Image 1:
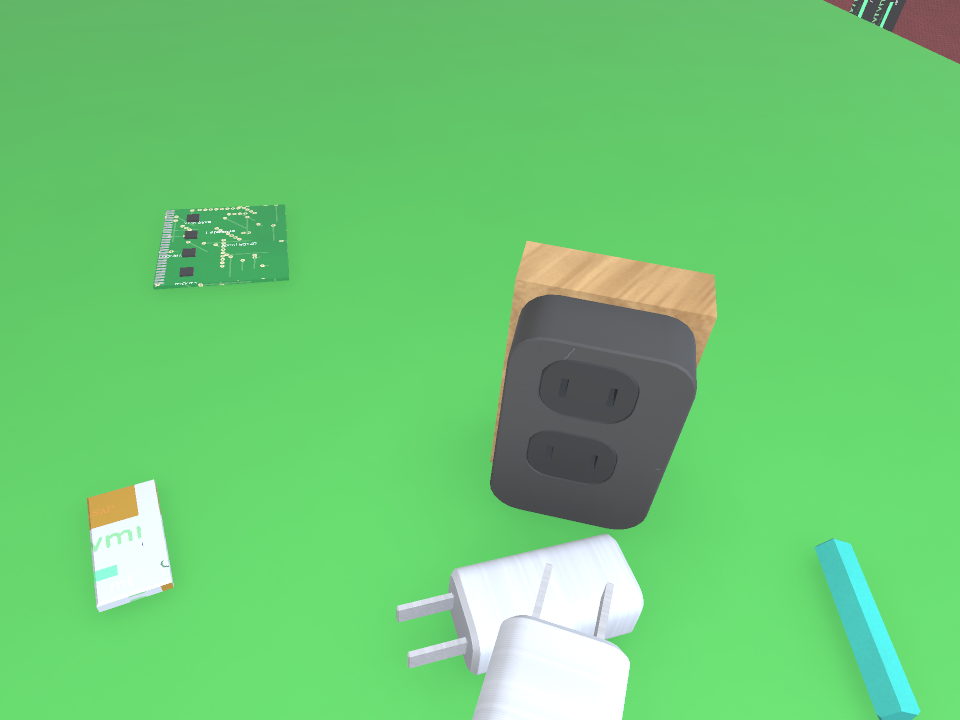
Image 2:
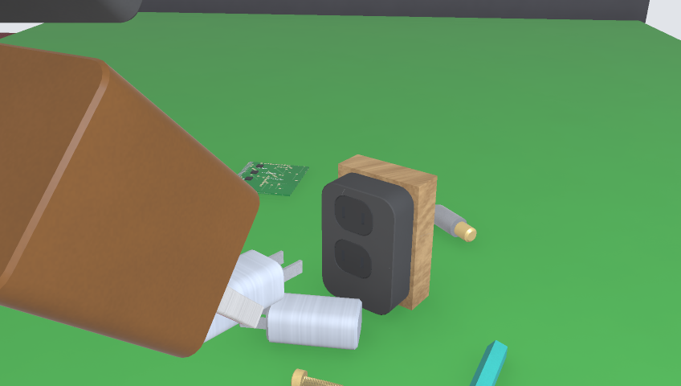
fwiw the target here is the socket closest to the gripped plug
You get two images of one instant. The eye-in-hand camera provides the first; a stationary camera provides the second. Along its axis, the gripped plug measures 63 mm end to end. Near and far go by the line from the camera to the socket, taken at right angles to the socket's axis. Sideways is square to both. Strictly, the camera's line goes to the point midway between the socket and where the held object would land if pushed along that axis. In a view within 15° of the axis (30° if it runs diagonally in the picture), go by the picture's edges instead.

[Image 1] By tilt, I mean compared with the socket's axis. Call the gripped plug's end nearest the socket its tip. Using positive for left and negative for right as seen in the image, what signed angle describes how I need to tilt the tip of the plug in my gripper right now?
5°

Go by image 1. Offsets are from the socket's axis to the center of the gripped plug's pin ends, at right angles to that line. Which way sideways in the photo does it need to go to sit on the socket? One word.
left

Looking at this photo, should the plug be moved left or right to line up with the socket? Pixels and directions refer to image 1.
It should be moved left.

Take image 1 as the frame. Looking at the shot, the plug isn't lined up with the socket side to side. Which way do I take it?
Left

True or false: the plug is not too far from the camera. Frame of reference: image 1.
False

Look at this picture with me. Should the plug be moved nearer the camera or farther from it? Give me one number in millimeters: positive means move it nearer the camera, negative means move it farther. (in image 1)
+2.1 mm
